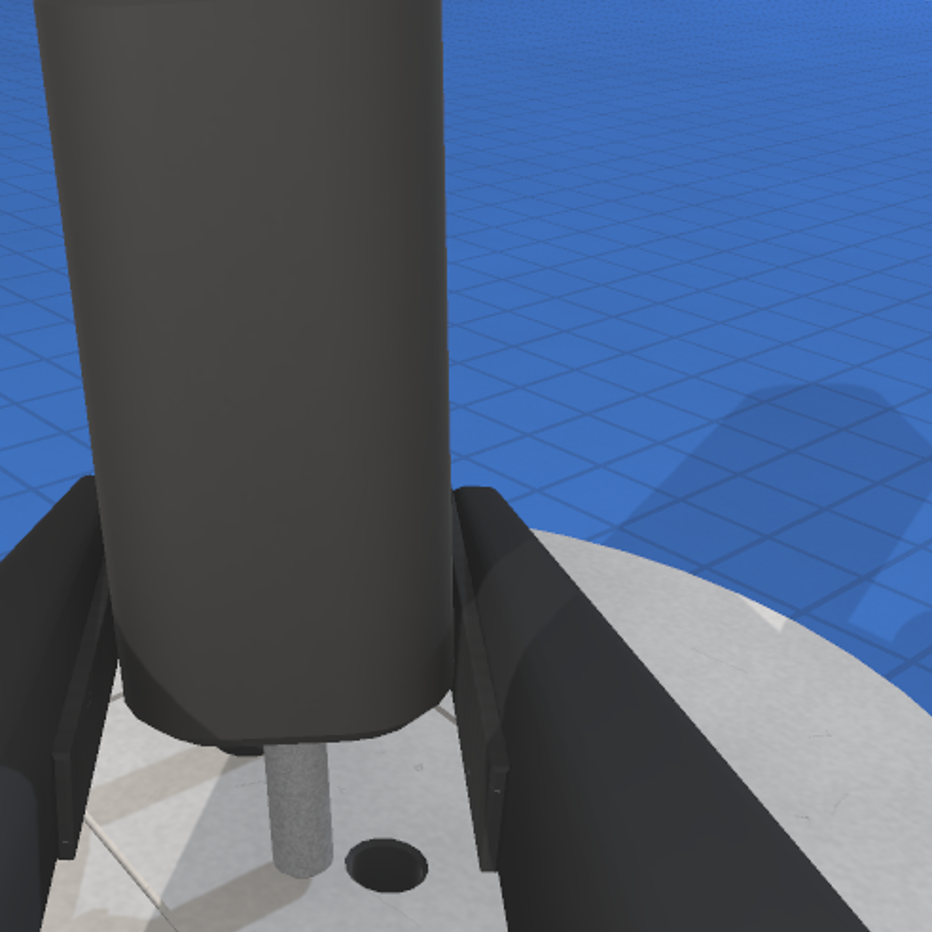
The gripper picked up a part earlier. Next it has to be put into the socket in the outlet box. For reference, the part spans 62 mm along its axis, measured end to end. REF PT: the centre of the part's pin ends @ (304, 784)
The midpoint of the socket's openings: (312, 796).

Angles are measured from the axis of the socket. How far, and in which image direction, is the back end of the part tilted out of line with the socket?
5° to the left
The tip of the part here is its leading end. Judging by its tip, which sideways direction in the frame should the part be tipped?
Left
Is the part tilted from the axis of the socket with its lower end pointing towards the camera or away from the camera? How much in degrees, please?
Towards, 1°
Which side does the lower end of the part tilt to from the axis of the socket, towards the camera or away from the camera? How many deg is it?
Towards, 1°
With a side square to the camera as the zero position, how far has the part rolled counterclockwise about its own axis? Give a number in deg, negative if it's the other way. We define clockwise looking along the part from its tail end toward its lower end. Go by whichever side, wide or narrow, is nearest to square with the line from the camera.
-3
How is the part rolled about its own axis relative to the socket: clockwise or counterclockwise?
Clockwise
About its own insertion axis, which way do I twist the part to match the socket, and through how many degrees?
Counterclockwise, through 35 degrees.
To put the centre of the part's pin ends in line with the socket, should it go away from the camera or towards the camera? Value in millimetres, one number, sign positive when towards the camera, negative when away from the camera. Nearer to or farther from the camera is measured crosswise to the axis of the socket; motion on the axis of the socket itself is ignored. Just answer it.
0.8
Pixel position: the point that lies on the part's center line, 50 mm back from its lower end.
(257, 140)
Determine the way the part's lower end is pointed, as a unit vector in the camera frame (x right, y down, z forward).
[0.06, 0.91, 0.42]
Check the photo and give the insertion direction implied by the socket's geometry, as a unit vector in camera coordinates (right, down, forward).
[-0.03, 0.90, 0.44]
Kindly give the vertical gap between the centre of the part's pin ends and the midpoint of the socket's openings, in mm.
0.5 mm
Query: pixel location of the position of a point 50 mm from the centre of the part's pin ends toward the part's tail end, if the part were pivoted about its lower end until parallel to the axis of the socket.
(332, 141)
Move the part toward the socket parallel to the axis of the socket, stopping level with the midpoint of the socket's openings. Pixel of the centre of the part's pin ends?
(303, 789)
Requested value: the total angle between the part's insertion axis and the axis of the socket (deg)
6°
